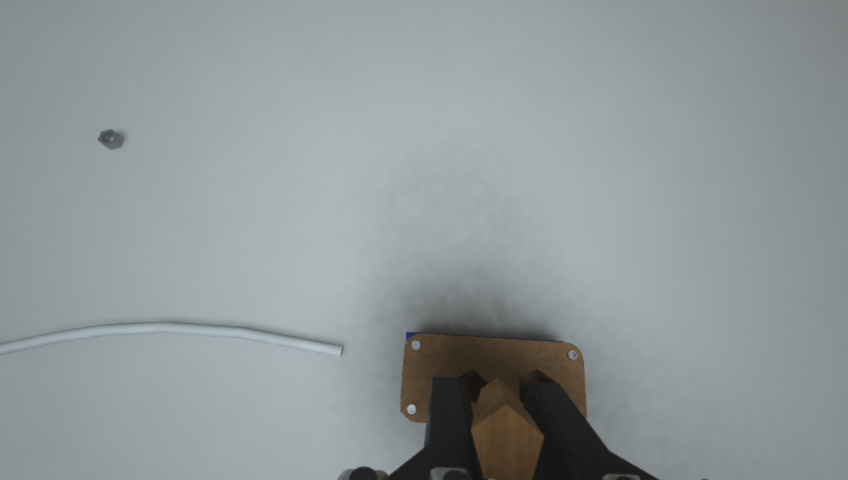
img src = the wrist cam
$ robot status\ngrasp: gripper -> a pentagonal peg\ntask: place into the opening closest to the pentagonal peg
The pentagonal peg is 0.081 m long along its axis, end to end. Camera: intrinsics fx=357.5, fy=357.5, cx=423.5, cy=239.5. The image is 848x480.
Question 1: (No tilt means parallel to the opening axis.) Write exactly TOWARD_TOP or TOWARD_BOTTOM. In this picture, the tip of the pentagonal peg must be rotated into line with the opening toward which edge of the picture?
TOWARD_TOP

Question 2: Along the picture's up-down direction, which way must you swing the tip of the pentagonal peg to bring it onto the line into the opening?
Upward

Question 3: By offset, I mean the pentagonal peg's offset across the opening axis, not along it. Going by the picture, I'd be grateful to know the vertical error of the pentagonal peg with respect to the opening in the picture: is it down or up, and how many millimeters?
Down, 0.8 mm

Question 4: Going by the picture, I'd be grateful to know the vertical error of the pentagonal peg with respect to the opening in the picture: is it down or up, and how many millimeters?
Down, 0.8 mm

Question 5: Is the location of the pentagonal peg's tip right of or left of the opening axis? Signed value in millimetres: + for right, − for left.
7.1

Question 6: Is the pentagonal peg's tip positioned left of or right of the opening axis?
Right

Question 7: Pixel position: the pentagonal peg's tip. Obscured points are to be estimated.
(497, 396)

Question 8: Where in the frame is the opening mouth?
(471, 386)

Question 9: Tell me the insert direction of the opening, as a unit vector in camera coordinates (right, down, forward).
[0.01, 0.28, 0.96]

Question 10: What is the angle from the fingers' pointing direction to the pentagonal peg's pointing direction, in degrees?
36 deg

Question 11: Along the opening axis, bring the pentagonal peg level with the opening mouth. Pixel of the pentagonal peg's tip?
(487, 388)

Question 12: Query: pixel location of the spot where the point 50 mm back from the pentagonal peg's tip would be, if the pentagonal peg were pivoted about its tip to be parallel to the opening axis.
(534, 424)
